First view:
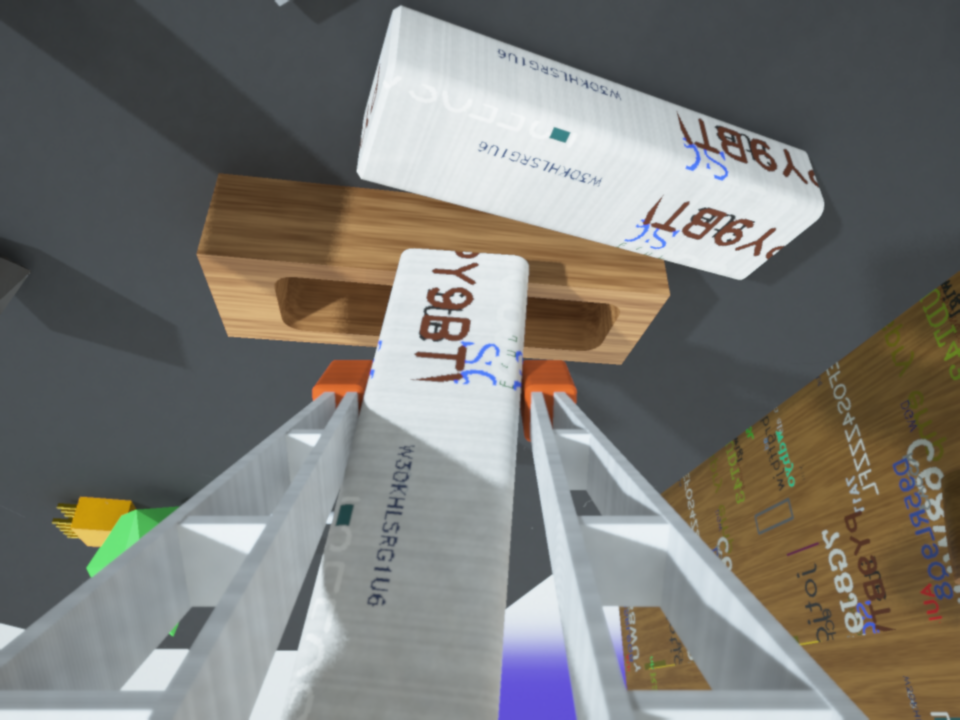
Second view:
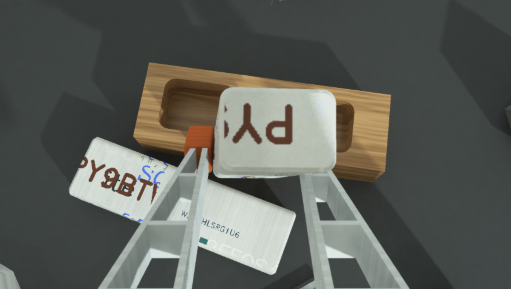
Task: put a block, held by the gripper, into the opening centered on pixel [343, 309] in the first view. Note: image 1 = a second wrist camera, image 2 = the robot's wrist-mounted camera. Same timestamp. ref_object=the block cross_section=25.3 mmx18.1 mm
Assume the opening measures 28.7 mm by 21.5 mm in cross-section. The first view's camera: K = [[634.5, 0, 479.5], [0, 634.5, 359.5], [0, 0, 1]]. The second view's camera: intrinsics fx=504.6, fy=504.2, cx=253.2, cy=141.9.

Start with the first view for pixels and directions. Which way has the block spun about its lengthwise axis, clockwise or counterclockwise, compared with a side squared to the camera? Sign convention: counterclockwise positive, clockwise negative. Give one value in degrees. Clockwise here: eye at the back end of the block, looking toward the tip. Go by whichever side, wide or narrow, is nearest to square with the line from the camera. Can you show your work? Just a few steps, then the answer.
Across its tip, its midline runs from (409, 278) to (522, 287)
Square to the camera, that would run from (408, 273) to (521, 292)
So it's rolled about 7° counterclockwise
Answer: 7
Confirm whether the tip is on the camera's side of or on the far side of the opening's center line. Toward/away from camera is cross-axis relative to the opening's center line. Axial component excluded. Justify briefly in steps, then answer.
The first view: tip at (465, 282), opening at (343, 309)
The second view: tip at (246, 154), opening at (316, 123)
Let g be the gap along the axis, d the offset away from the first view's camera, and s the offset to the right in the first view
s ≈ 25.5 mm
In the first view it looks -8.7 mm out along the axis: 0.84 g + 0.54 d - 0.06 s = -8.7
In the second view it looks -21.0 mm out along the axis: 0.32 g + 0.92 d - 0.23 s = -21.0
Solving: g = 2.6 mm, d = -17.4 mm
Answer: camera's side
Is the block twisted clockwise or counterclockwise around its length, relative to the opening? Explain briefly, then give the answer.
Across its tip, its midline runs from (409, 278) to (522, 287)
Matched to the opening, that would run from (409, 272) to (521, 292)
So it's rolled about 8° counterclockwise
Answer: counterclockwise
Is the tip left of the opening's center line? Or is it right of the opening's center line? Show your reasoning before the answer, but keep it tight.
Tip at (465, 282), opening at (343, 309)
Gap along the axis ≈ 2.6 mm
Pushed straight in, it lands at (465, 272)
Its miss has a component of 118.8 px right
Scale that way ≈ 4.66 px/mm
Offset = 118.8 / 4.66 = 25.5 mm
Answer: right
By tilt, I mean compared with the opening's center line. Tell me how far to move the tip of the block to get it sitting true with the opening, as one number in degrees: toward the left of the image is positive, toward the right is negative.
7°
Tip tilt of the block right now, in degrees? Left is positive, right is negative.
-7°
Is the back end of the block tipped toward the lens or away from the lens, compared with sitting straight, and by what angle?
Toward the lens, 9°
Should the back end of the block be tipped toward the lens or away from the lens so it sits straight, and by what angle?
Away from the lens, 9°
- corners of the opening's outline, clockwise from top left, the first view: (271, 275), (409, 286), (405, 338), (284, 329)
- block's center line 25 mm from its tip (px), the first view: (450, 378)
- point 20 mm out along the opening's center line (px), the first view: (333, 388)
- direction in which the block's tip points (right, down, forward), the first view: [0.09, -0.77, 0.63]
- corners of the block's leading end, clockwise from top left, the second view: (216, 133), (276, 134), (276, 175), (215, 175)
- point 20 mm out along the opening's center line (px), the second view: (323, 106)
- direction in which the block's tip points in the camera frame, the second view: [-0.09, 0.09, 0.99]
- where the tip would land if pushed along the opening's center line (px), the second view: (246, 156)
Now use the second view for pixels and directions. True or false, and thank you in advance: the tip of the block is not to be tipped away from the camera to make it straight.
True
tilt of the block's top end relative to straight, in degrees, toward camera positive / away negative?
+9°
